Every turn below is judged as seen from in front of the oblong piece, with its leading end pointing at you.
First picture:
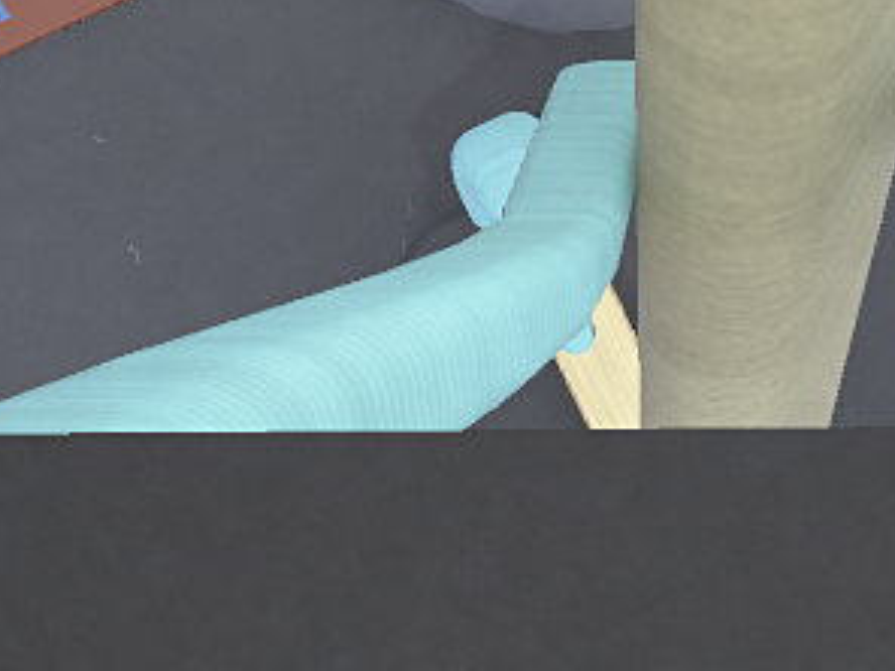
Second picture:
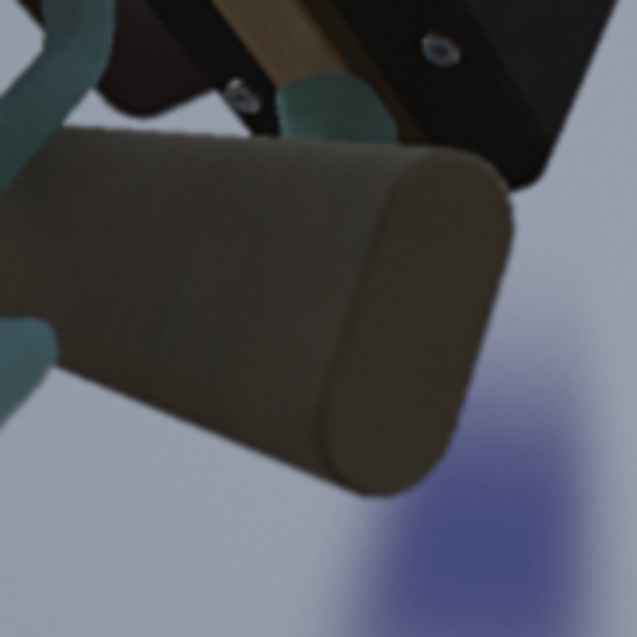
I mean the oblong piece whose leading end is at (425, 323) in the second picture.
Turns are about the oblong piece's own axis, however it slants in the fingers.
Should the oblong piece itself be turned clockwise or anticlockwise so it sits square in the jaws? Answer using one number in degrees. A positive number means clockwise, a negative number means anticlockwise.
27.5
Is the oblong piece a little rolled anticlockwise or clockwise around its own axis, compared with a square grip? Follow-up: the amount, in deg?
Anticlockwise, 27.5°
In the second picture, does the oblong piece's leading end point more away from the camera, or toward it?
Toward
